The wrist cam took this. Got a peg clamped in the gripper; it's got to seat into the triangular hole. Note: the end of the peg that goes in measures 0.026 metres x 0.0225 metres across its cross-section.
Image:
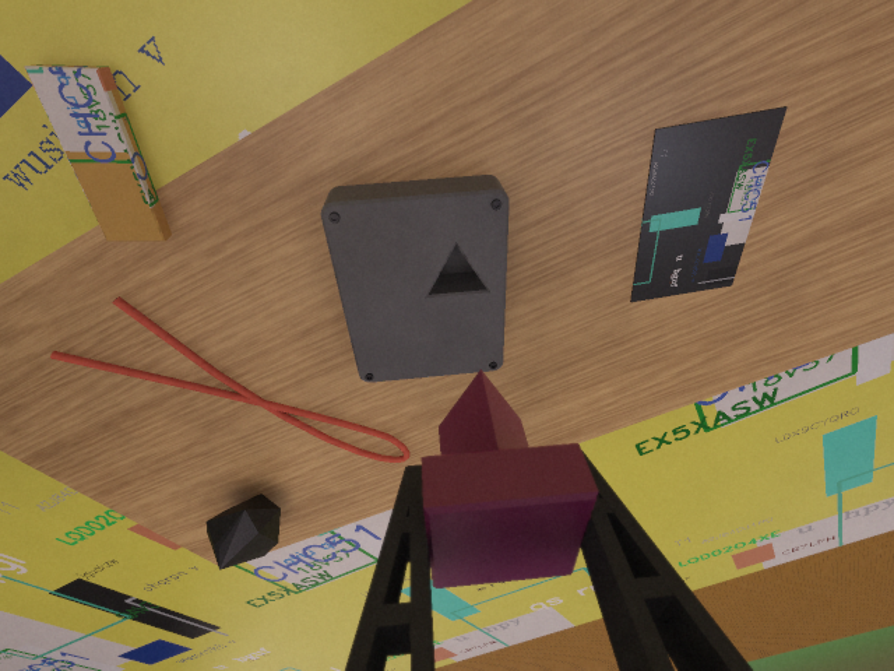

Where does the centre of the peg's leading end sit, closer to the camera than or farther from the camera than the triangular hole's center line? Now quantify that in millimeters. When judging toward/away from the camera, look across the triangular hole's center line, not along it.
Farther, 1 mm

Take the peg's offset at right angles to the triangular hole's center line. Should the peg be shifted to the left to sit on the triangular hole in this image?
No
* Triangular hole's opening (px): (457, 278)
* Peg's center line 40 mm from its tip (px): (504, 531)
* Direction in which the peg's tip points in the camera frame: [-0.08, -0.60, 0.80]
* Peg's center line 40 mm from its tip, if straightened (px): (504, 531)
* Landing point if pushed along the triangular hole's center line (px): (455, 281)
